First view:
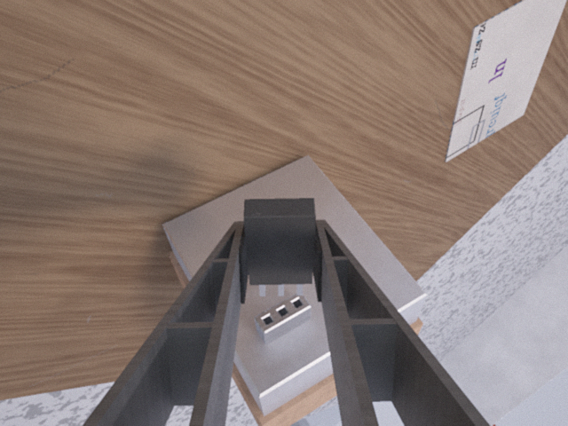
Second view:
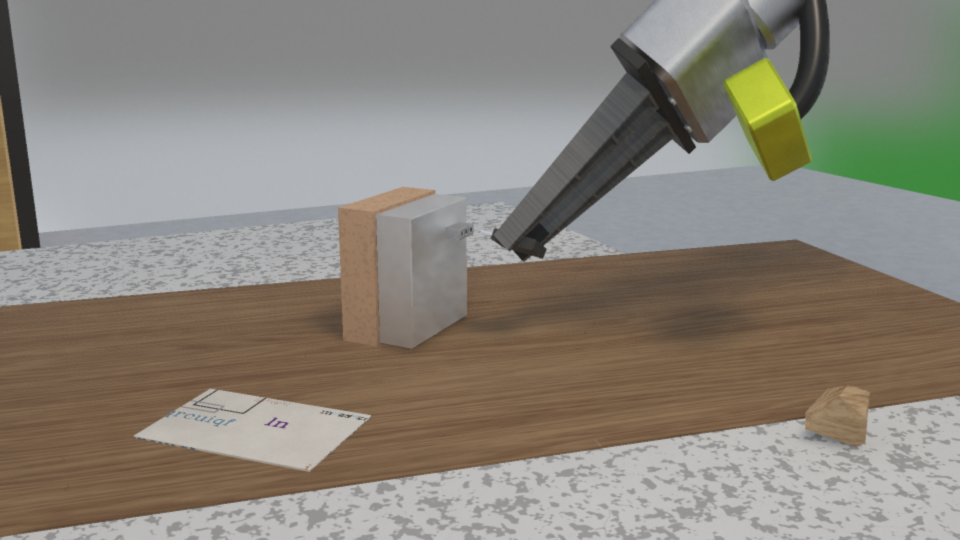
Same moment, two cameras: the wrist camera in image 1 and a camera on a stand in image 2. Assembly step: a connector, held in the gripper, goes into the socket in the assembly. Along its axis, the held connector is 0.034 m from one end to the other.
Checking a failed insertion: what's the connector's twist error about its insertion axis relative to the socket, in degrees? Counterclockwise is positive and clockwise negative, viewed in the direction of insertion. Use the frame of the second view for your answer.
-29.7°

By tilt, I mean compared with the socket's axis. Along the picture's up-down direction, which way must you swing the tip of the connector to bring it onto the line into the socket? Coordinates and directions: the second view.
Downward

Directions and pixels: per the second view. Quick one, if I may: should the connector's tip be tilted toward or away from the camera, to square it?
Toward
